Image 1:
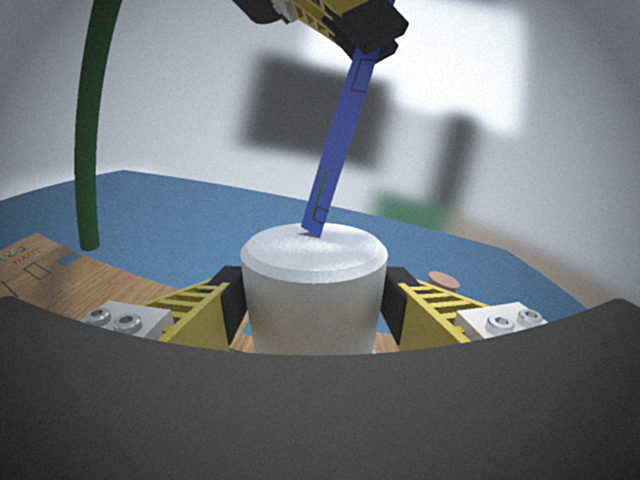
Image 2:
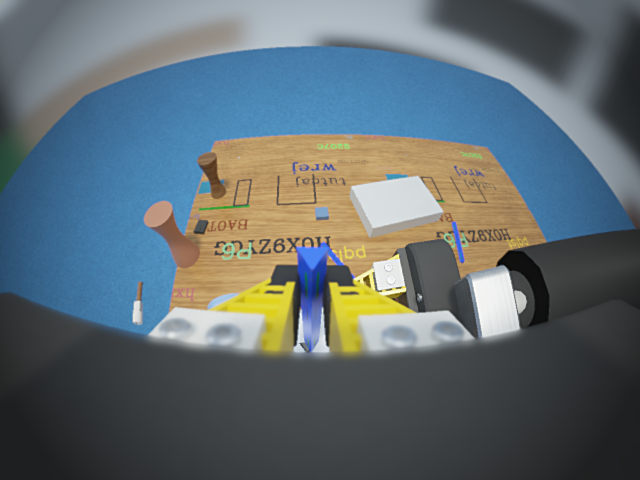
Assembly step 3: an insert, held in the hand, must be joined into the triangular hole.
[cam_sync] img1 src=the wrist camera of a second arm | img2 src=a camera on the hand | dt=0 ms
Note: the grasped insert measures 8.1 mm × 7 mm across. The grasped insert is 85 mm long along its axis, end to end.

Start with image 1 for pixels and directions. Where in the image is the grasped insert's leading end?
[314, 231]
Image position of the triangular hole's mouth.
[312, 233]
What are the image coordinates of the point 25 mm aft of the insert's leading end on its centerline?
[338, 154]
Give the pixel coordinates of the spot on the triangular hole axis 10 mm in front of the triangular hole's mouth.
[312, 203]
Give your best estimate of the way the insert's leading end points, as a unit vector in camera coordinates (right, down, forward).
[-0.29, 0.90, 0.33]
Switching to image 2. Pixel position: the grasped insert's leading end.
[311, 344]
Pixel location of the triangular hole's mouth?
[307, 346]
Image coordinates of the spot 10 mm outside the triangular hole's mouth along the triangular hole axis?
[307, 347]
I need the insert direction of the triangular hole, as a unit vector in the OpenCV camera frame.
[-0.06, 0.39, 0.92]
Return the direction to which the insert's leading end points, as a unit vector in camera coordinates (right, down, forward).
[-0.03, 0.62, 0.78]
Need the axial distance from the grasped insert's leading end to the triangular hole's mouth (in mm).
2
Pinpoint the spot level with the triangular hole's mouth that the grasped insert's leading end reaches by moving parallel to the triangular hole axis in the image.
[311, 344]
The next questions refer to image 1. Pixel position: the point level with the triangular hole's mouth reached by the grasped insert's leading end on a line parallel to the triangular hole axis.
[314, 236]
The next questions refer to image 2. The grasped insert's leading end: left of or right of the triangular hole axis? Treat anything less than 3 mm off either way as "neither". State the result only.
neither
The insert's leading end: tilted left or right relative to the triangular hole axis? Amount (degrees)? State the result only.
1.2 deg right
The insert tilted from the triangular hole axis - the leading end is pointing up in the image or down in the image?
down
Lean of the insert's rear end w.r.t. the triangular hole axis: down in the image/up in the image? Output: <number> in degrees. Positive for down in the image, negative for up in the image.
-15.8
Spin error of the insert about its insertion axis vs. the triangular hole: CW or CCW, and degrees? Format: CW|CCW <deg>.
CW 7.0
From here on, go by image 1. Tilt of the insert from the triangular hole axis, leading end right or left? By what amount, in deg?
15.8 deg left
